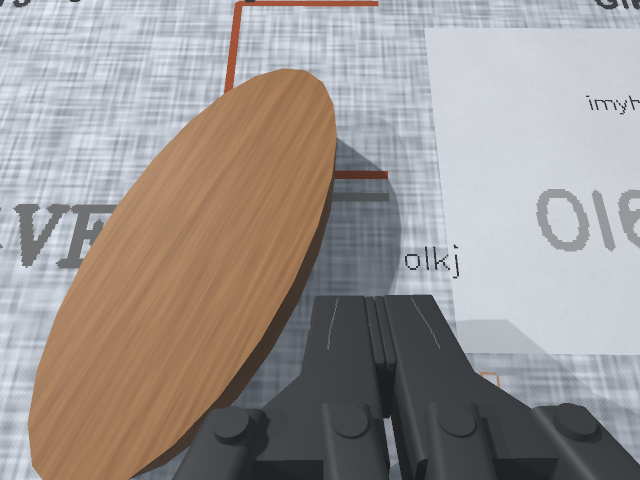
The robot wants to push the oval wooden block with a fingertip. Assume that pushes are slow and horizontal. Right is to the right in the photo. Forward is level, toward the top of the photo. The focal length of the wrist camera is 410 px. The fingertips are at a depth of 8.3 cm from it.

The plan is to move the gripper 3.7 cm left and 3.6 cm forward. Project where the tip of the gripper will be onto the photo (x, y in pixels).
[206, 167]

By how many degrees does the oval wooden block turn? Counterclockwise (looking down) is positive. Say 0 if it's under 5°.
30

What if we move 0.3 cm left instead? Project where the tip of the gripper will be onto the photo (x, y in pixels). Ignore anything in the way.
[358, 323]

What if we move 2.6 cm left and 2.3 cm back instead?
[234, 451]
